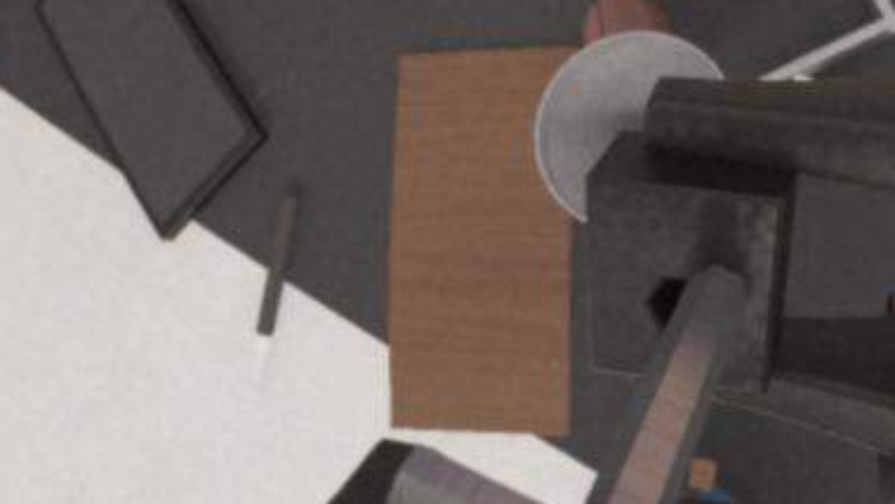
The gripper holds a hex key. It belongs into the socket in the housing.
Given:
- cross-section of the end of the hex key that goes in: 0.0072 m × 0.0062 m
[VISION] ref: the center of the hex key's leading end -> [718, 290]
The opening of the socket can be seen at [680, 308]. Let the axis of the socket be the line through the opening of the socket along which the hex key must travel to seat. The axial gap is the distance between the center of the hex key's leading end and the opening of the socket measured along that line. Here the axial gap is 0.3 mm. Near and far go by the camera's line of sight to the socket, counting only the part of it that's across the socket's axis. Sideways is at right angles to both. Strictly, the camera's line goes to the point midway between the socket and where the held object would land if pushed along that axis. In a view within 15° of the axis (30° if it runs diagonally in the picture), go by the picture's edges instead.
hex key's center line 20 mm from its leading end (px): [679, 383]
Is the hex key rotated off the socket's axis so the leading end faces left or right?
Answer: right
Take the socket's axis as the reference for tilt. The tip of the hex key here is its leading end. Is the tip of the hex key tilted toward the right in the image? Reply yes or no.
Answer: yes
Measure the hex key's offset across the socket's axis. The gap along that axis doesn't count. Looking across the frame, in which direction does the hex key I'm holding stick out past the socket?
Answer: To the right.
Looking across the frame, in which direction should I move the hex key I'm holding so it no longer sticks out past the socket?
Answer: To the left.
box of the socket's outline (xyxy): [650, 281, 711, 334]
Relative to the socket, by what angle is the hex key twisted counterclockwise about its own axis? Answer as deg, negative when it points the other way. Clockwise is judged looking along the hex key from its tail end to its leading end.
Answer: -21.0
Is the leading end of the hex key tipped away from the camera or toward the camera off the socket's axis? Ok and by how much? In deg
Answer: 1.4° away
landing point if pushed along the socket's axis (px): [719, 289]
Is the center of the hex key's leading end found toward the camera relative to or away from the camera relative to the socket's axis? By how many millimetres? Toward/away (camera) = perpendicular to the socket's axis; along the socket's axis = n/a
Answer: 4.2 mm toward
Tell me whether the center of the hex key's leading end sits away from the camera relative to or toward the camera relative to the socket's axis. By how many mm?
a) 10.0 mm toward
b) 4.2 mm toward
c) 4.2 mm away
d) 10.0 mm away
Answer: b
